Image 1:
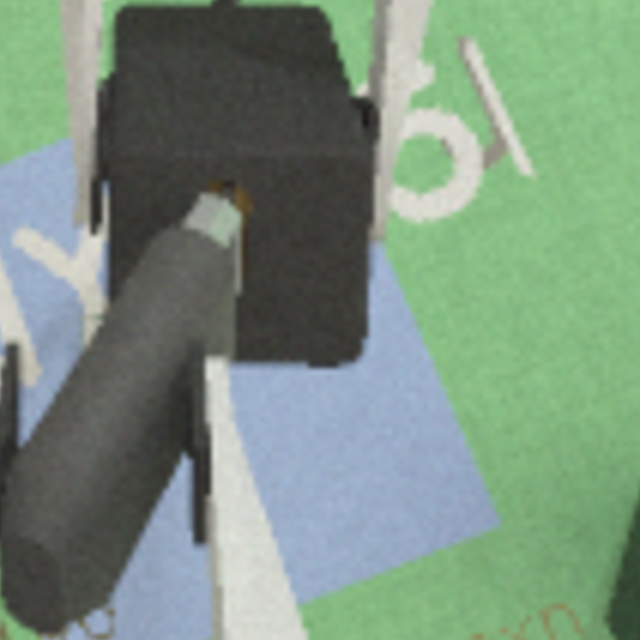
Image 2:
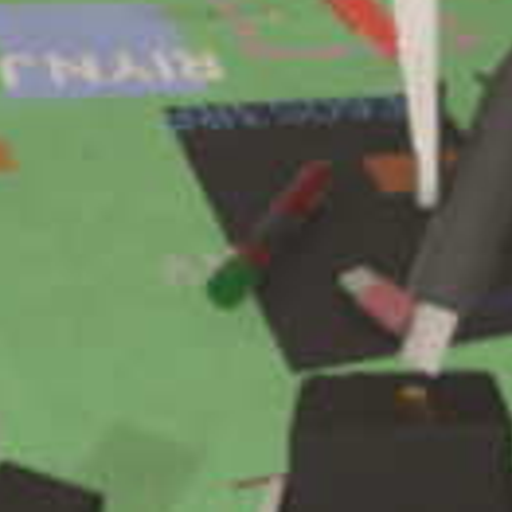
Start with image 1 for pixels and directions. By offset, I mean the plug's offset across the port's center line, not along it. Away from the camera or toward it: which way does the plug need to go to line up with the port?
away
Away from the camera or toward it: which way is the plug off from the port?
toward
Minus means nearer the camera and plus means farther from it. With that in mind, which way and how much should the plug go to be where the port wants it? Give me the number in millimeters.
+1.8 mm
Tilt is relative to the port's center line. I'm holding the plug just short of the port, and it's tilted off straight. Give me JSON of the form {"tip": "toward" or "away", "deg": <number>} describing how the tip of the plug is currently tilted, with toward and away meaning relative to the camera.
{"tip": "toward", "deg": 9}
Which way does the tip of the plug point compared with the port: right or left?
Right
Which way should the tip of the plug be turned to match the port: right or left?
Left
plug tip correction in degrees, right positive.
-23
